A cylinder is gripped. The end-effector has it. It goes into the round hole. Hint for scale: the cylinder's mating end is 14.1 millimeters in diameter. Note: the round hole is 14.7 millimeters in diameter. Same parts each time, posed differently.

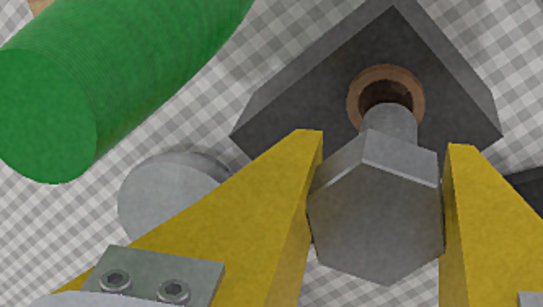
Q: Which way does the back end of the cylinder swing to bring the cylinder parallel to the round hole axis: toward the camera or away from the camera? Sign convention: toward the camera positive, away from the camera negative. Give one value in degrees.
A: -4
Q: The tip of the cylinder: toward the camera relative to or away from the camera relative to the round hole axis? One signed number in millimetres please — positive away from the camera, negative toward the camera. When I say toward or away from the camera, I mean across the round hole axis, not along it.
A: +1.0
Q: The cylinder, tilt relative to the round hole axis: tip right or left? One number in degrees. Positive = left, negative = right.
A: -1
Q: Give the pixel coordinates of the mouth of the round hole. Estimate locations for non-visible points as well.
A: [385, 106]

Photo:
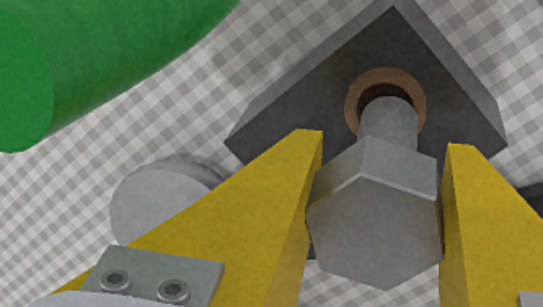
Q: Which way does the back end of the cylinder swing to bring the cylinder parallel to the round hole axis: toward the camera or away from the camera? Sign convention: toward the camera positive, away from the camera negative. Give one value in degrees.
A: +4
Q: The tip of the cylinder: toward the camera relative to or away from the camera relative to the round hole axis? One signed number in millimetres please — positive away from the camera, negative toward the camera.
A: +0.8
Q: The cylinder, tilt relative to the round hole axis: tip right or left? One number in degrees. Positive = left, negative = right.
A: +1
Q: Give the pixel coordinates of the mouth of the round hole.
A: [385, 111]

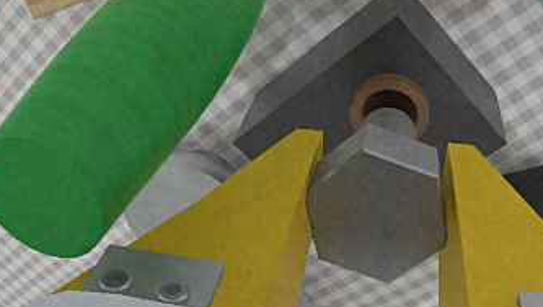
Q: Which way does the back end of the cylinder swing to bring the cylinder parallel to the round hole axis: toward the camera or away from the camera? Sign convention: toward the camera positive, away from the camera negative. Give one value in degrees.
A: -12
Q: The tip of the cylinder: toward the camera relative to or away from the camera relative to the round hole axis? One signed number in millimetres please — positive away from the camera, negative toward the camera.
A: 0.0
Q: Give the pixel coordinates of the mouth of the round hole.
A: [389, 115]

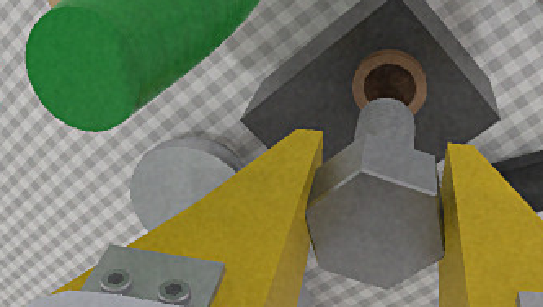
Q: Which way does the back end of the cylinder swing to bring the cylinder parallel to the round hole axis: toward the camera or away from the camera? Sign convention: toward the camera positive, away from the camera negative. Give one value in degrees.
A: 0
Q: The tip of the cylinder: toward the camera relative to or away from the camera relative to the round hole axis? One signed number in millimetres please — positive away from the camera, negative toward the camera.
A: 0.0
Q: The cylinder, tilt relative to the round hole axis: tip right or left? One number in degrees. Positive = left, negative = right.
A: 0
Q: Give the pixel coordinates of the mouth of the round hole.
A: [389, 89]

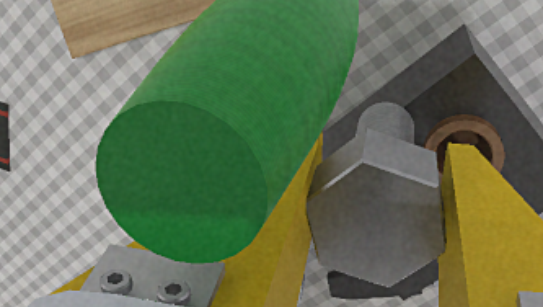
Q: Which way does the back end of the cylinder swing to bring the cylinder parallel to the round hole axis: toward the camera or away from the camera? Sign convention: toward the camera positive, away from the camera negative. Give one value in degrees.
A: 0
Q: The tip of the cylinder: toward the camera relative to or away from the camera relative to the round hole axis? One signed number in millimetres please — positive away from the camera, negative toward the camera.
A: -9.3
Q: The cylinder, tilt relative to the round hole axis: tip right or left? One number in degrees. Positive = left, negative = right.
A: 0
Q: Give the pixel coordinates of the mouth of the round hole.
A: [463, 158]

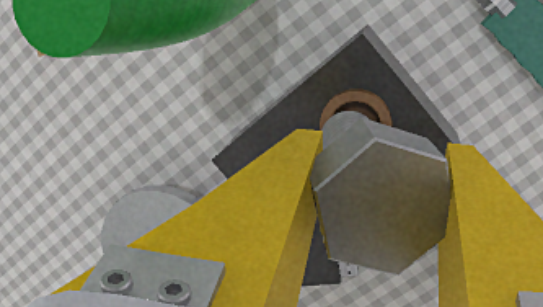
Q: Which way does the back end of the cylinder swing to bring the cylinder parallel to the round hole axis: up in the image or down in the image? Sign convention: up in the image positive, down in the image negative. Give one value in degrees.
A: +1
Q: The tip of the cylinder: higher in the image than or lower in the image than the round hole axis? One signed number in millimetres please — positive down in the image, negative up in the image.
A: -3.3
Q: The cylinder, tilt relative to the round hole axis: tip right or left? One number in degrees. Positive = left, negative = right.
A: +14
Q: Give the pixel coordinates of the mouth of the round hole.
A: [355, 126]

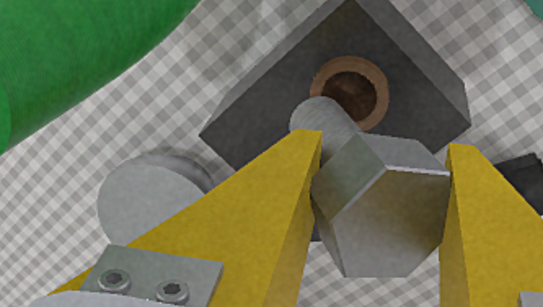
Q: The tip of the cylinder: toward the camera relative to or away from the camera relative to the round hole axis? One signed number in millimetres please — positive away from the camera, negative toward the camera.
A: +2.9
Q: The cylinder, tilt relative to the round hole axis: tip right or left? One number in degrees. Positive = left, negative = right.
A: +27
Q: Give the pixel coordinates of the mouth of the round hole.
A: [348, 98]

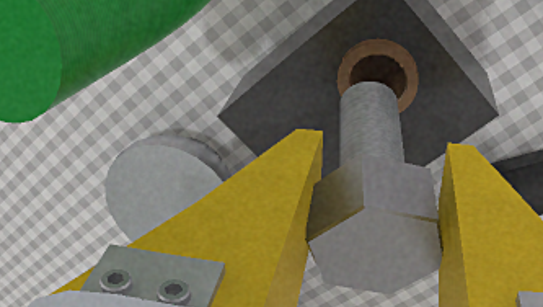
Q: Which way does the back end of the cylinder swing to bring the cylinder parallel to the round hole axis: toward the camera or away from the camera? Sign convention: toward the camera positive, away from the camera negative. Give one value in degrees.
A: +13
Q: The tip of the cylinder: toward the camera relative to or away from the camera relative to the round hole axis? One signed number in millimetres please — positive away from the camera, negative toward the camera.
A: +2.0
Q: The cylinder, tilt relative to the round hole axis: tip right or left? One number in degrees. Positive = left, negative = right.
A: +8
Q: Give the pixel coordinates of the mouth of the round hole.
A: [377, 82]
